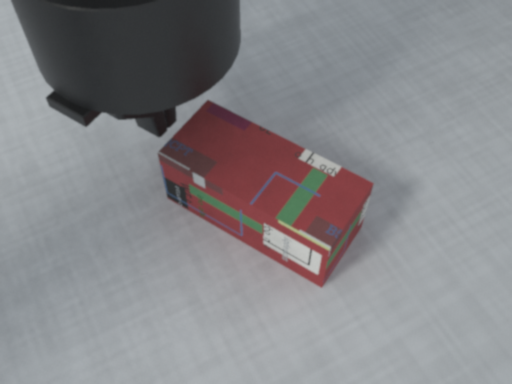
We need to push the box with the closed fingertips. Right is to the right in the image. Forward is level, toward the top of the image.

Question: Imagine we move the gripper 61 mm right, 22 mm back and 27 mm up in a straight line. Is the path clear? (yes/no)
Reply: no
